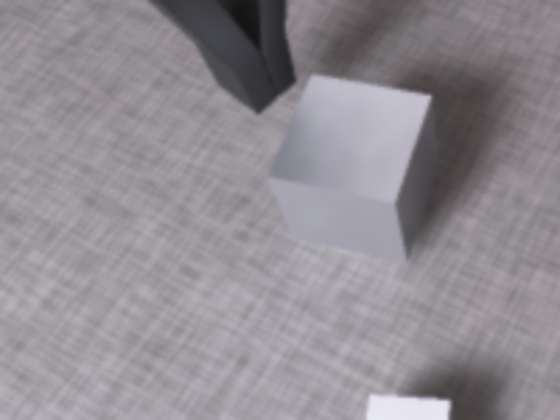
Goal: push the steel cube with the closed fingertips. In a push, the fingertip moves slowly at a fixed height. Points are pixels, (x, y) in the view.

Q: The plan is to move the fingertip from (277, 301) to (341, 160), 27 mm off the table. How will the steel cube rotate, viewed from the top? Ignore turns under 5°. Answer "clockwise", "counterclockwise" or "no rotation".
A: clockwise
